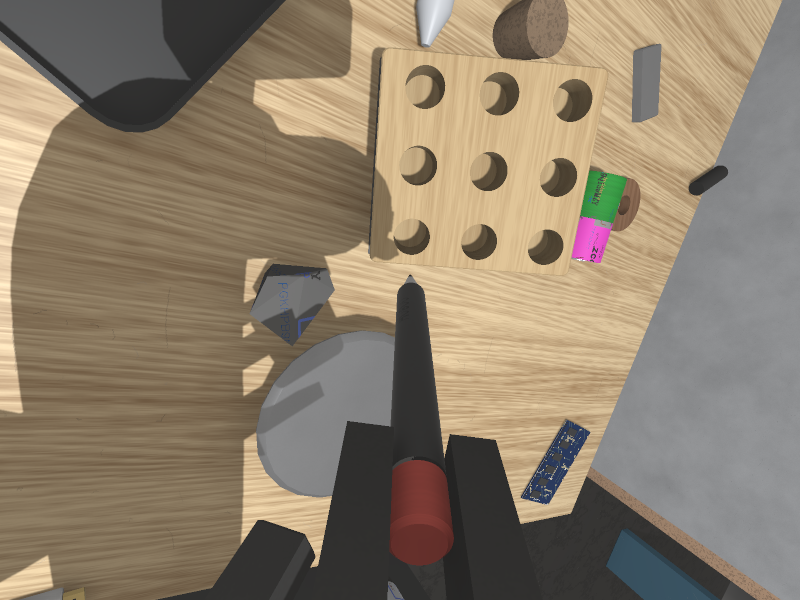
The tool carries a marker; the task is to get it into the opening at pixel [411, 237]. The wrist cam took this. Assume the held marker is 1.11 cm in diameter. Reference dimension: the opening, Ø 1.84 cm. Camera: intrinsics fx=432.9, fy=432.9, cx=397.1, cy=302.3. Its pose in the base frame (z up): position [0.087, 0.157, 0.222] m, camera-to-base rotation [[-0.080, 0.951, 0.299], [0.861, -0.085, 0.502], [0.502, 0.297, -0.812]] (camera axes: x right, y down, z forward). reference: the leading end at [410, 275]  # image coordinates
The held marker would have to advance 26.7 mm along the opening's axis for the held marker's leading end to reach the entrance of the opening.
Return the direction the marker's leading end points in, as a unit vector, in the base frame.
[-0.07, 0.51, -0.86]
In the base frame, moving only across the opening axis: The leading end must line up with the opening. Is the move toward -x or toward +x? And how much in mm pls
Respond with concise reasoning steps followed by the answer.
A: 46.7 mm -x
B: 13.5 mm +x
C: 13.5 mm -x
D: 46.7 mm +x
Move to the right ≈ 1.8 mm, along [-0.08, 0.87, 0.49]
Move toward the bottom of the picture ≈ -13.4 mm, along [1.00, 0.07, 0.04]
x: 1.8 × -0.08 + -13.4 × 1.0 = -13.5 mm
Answer: C
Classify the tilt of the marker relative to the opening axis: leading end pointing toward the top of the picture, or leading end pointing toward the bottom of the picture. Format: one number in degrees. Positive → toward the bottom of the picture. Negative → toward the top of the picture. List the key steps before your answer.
Leading end at [410, 275]
50 mm back along its center line: [411, 319]
If it were straight, that would be at [416, 310]
The difference has a component of 9.5 px toward the bottom of the picture
At about 2.72 px/mm, that's 9.5 / 2.72 = 3.5 mm
Its tail end leans asin(3.5 / 50) = 4° that way, so its leading end points toward the top of the picture
Answer: -4
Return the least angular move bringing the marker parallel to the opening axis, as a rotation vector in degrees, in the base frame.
[-2, -4, -2]
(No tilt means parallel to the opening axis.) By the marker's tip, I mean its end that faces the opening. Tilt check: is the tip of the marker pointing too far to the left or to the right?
right
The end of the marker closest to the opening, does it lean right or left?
It leans right.
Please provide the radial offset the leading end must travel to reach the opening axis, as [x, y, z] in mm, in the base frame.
[-13.5, 0.7, 0.4]
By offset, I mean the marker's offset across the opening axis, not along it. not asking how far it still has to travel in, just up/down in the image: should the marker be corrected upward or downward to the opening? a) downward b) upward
b
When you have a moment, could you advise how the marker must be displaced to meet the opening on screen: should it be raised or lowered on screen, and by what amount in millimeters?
Raised, 13.4 mm
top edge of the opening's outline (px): [411, 218]
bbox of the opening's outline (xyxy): [393, 218, 429, 254]
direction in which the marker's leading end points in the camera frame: [0.02, -0.37, 0.93]
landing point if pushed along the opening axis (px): [407, 263]
